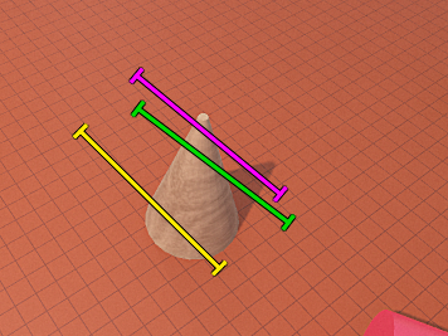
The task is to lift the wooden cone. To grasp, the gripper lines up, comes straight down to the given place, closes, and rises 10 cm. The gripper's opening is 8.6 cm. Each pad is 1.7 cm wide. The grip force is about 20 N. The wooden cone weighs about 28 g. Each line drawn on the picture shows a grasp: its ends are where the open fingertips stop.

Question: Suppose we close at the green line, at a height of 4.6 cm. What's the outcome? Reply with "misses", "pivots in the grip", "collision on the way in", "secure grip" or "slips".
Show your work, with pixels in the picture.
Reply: Open fingertips: [138, 108] and [288, 222]
Way in: clear.
The fingers overlap it by 2.4 cm from their tips.
Width at the pads: 1.8 cm
Once gripped, the pads press on it about 15° from head-on.
Weight: about 28 g
Center of mass: [194, 196], 0.1 cm horizontally from the middle of where it's gripped
The pads can hold that.
Answer: secure grip
